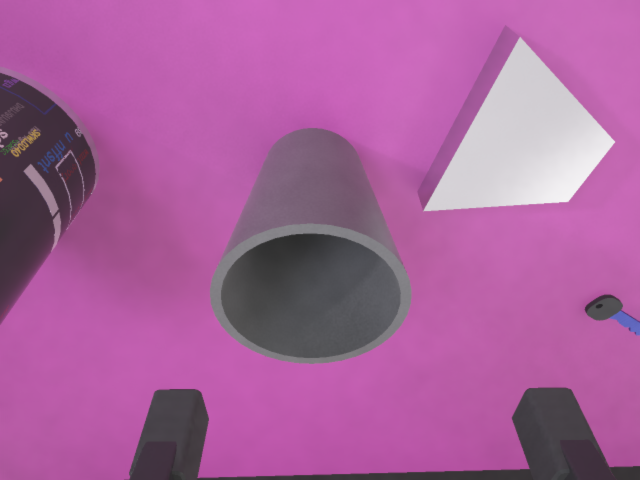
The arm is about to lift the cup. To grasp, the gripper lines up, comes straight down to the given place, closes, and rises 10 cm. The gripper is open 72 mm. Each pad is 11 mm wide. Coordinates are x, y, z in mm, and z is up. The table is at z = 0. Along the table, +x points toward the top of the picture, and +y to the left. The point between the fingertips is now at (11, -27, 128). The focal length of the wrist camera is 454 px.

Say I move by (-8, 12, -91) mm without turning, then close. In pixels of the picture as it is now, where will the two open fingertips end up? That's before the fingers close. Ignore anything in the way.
(221, 207) and (402, 206)

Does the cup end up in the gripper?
Yes

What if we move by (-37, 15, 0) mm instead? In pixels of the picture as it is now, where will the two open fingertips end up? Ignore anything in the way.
(174, 476) and (429, 475)

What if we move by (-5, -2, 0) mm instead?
(218, 413) and (520, 412)

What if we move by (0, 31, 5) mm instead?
(64, 425) and (387, 423)

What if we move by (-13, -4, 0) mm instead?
(228, 433) and (517, 432)

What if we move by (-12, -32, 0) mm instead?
(343, 430) and (633, 428)

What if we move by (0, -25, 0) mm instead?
(314, 404) and (624, 403)

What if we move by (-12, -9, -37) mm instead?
(262, 317) and (494, 316)
